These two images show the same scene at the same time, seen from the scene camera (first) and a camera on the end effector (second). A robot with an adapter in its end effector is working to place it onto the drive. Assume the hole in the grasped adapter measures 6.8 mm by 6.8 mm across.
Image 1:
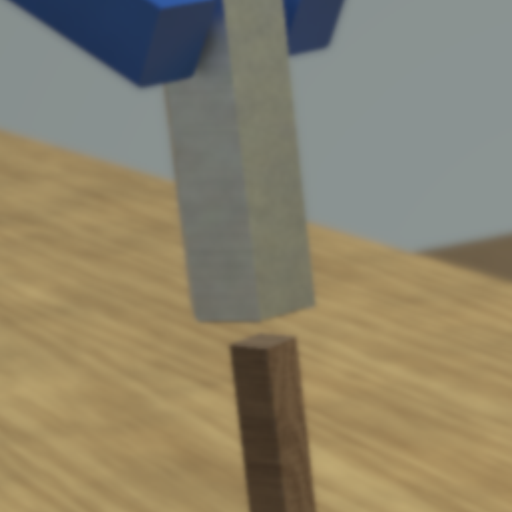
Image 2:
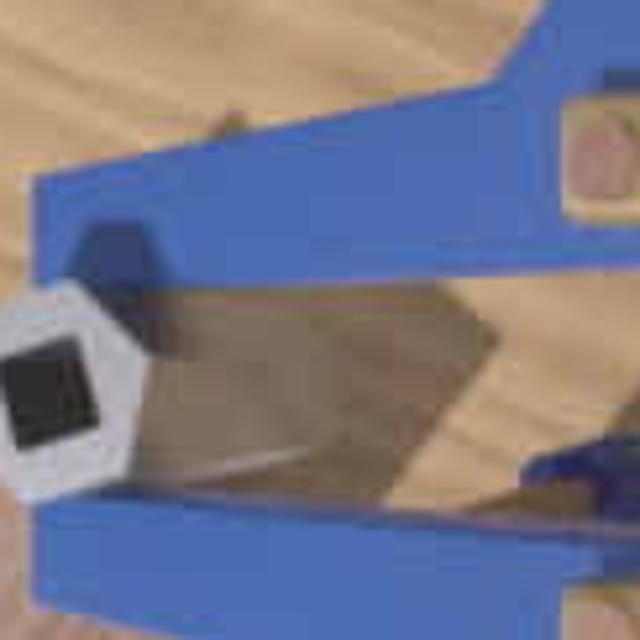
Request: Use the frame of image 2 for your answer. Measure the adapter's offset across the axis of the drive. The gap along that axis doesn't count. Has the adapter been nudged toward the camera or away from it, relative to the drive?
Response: Away from it
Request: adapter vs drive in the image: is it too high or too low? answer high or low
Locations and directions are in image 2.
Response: high
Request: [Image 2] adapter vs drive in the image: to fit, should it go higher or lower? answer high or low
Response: low
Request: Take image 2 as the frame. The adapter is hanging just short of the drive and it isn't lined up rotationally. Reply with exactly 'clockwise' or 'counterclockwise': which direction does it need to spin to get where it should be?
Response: clockwise
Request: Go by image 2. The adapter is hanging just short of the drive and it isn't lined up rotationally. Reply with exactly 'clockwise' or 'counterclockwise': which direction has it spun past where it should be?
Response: counterclockwise
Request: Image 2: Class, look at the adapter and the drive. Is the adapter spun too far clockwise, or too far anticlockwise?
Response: anticlockwise
